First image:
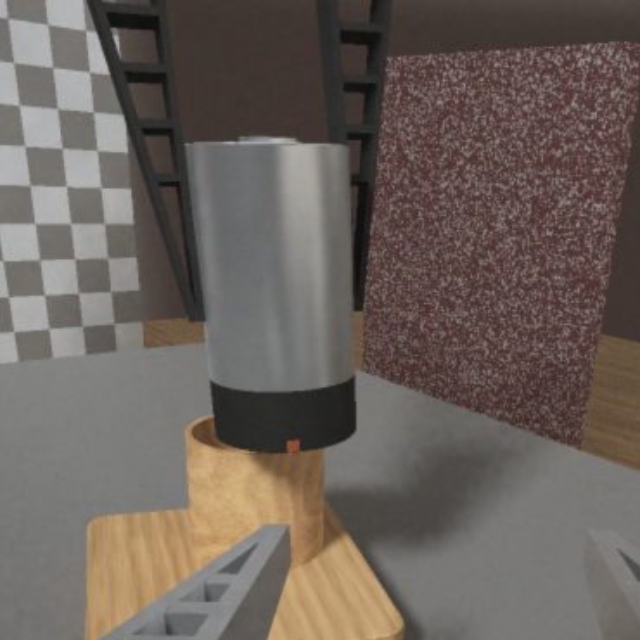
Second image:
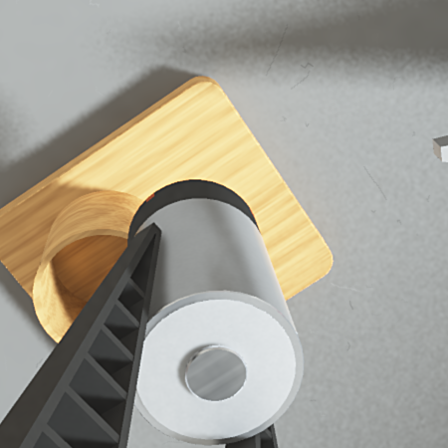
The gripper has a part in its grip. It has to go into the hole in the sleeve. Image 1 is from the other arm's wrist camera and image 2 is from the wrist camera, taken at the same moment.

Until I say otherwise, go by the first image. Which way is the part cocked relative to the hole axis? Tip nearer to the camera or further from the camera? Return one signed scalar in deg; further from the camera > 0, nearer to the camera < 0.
-1
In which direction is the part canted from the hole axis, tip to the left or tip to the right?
right
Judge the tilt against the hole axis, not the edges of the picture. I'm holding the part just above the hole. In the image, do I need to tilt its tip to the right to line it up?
No
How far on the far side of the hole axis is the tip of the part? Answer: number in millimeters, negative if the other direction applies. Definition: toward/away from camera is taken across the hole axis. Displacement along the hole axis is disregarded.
-28.7
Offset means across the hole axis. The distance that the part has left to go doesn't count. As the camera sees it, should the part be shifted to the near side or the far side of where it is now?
the far side
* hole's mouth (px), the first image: [256, 430]
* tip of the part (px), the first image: [286, 430]
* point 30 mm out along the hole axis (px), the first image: [253, 319]
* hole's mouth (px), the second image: [104, 295]
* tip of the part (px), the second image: [193, 240]
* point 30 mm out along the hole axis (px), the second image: [98, 347]
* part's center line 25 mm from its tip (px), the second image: [201, 284]
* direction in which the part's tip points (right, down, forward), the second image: [-0.10, -0.35, 0.93]
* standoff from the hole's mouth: 9.8 mm
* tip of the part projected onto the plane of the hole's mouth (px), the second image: [191, 227]
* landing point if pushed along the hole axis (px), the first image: [287, 469]
